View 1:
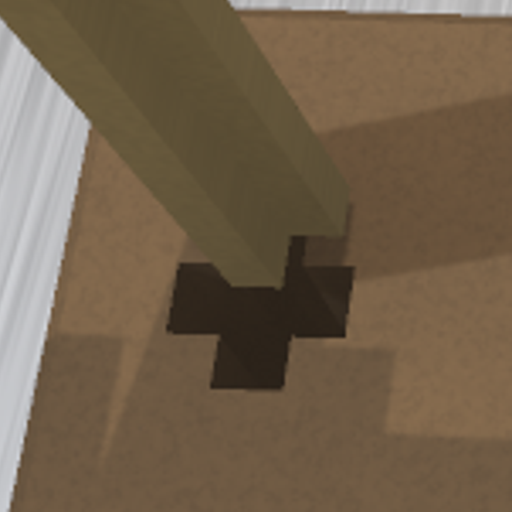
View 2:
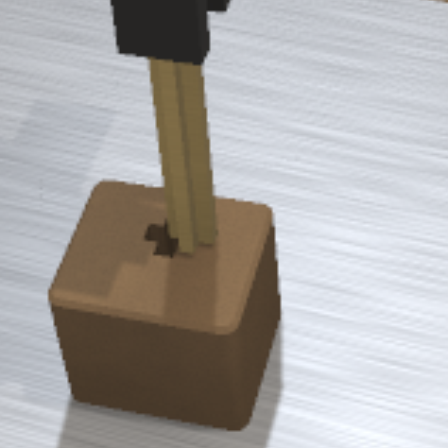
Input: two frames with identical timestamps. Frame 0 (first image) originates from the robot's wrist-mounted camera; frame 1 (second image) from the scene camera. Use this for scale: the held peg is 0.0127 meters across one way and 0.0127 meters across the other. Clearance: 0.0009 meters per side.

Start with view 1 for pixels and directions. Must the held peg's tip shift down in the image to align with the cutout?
yes
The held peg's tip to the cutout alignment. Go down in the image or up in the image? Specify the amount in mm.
6.8 mm down
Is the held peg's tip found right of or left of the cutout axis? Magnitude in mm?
0.1 mm right
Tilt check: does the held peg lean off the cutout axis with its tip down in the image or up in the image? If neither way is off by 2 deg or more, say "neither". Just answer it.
neither
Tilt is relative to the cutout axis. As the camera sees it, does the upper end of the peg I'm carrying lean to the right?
No
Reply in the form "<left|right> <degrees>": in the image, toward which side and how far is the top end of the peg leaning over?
left 3
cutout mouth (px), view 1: (261, 299)
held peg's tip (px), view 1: (270, 210)
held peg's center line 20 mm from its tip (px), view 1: (203, 121)
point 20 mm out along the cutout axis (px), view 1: (204, 219)
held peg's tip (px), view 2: (193, 235)
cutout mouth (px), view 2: (170, 235)
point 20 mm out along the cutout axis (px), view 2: (163, 188)
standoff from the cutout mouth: 1.8 mm
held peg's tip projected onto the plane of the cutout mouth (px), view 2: (194, 239)
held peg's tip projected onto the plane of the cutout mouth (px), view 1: (274, 217)
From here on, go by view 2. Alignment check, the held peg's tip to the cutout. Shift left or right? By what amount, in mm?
6.3 mm left
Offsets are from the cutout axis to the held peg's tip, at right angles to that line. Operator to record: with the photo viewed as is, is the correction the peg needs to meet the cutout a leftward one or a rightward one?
Leftward
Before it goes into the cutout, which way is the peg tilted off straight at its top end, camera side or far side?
Far side
